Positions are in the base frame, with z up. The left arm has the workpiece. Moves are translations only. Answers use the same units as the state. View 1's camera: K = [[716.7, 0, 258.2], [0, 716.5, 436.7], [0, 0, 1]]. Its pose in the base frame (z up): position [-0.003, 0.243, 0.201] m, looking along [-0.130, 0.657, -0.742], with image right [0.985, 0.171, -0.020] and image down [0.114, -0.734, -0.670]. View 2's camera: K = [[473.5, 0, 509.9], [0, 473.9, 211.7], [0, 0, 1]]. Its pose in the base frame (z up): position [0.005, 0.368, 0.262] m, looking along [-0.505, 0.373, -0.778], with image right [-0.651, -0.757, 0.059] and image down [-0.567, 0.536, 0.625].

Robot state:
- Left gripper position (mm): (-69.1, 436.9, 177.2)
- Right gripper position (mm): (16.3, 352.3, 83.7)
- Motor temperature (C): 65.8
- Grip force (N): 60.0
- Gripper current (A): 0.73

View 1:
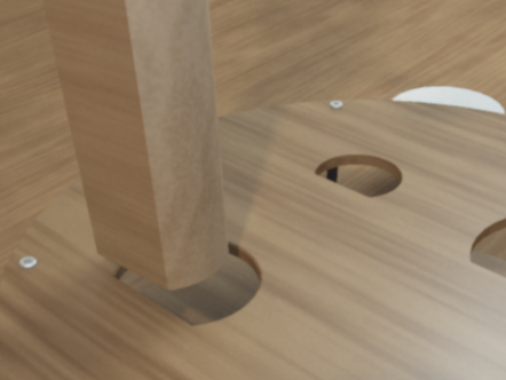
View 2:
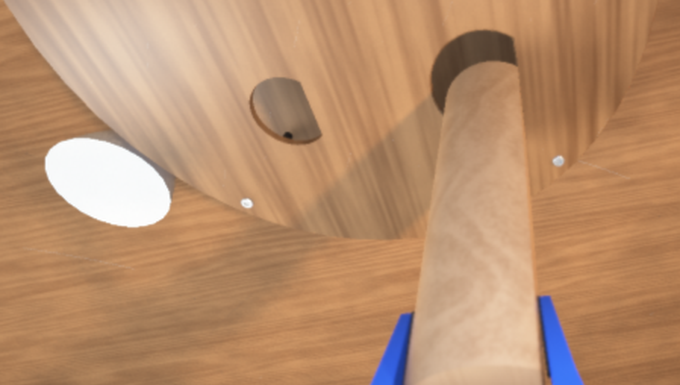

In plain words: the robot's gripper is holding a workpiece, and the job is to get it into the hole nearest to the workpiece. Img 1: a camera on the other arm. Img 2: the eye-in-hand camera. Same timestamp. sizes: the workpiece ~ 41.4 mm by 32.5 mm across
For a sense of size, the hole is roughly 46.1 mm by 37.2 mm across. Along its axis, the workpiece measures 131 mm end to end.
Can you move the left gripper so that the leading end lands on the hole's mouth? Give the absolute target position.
(-61.4, 435.1, 171.0)
